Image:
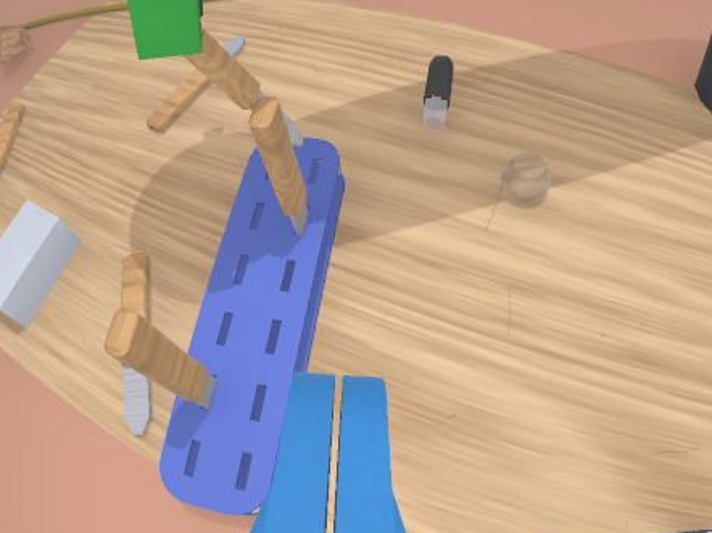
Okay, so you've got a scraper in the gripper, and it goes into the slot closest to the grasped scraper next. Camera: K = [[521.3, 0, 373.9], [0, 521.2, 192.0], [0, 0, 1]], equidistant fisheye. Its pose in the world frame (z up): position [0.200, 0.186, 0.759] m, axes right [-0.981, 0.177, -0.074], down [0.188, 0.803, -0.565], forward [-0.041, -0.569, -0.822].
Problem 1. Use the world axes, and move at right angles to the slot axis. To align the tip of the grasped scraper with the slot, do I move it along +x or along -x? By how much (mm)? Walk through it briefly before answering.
Move right ≈ 2.3 mm, along [-0.99, -0.11, 0.00]
Move to the far side ≈ -1.1 mm, along [0.11, -0.99, 0.00]
x: 2.3 × -0.99 + -1.1 × 0.11 = -2.4 mm
So: 2.4 mm -x

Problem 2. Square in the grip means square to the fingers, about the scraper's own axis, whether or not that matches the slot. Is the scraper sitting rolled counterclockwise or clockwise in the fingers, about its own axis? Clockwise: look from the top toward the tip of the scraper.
Clockwise

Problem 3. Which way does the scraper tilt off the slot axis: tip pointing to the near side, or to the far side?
Near side

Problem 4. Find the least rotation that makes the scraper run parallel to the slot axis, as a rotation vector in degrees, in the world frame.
[-8, -27, 0]

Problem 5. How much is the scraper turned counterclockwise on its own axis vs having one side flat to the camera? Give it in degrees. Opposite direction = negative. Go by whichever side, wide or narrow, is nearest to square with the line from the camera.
-34

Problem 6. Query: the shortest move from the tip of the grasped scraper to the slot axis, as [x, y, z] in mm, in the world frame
[-2.4, 0.8, 0.0]

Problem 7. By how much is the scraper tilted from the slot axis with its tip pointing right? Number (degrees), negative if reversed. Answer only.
26

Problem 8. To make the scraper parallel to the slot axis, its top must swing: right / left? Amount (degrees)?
26° right

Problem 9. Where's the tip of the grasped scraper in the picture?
[301, 143]

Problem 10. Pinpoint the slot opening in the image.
[314, 170]

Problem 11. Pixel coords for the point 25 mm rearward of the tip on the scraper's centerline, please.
[264, 108]

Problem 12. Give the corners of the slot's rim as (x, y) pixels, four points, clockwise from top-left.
[313, 158], [321, 158], [315, 183], [307, 182]

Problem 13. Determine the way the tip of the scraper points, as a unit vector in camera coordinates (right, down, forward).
[0.54, 0.52, 0.67]

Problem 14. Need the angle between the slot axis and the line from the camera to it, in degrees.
38

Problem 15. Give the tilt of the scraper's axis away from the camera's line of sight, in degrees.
58

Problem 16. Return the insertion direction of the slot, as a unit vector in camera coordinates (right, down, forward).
[0.07, 0.57, 0.82]

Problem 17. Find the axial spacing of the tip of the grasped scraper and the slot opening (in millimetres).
19.9

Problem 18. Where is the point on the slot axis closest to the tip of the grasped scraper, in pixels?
[307, 143]

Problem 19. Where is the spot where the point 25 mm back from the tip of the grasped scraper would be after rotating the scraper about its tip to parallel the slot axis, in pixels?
[290, 103]

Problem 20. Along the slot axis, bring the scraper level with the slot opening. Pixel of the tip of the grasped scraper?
[309, 170]
